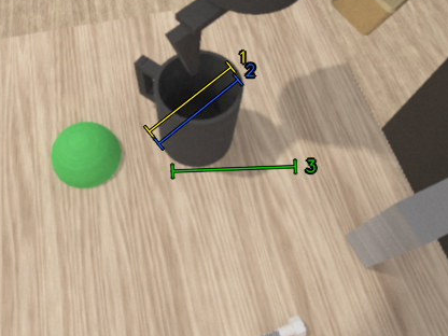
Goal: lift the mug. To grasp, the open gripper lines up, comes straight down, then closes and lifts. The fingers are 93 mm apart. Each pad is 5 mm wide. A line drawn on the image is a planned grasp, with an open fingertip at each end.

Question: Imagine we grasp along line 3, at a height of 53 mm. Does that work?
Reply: No.
